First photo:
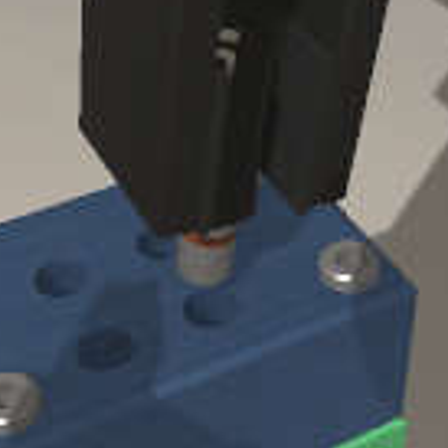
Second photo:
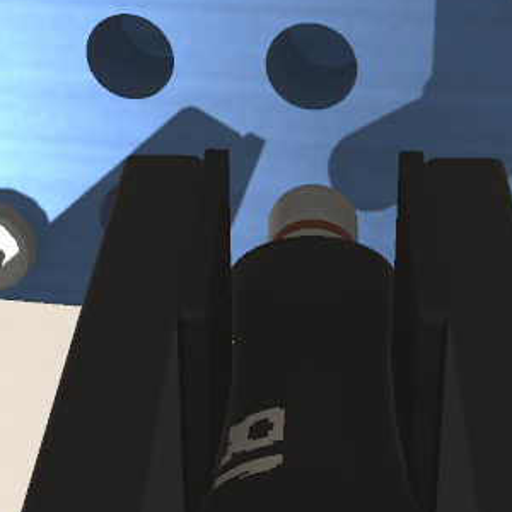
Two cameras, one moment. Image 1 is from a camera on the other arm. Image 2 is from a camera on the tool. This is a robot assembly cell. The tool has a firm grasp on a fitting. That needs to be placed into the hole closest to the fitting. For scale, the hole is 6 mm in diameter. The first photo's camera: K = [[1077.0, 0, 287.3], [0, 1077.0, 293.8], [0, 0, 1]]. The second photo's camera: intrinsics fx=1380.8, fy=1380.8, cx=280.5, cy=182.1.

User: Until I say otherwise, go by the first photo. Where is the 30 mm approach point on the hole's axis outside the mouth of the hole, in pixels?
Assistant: (195,64)
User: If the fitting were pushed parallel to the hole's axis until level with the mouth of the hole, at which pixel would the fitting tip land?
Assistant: (204,290)
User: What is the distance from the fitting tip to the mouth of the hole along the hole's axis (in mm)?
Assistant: 3.2 mm
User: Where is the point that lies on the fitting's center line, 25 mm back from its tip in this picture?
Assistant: (229,56)
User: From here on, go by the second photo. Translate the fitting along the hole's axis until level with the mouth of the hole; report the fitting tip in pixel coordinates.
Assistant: (321,199)
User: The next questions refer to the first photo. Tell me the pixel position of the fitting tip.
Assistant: (203,268)
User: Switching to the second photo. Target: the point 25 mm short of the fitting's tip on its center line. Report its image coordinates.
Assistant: (310,461)
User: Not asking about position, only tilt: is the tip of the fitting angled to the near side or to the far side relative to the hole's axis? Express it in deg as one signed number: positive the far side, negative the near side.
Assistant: 3
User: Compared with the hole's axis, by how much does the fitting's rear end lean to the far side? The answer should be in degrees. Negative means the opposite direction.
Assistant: -3
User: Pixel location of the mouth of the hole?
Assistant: (312,232)
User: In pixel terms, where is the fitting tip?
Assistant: (313,221)
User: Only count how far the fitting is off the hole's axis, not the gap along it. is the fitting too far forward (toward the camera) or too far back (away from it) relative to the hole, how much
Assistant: too far forward, 2.6 mm
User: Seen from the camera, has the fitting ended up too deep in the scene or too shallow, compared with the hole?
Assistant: Too shallow
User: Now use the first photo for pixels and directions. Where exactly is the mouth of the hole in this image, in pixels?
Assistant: (210,307)
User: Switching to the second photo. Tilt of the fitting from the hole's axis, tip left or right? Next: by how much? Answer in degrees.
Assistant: Left, 9°
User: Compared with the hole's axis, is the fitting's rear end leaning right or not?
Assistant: Yes
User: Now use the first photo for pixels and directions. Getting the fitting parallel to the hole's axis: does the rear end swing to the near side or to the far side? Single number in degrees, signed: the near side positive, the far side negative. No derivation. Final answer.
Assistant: 4
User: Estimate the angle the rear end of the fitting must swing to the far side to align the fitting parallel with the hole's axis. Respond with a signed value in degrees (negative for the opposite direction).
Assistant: -4
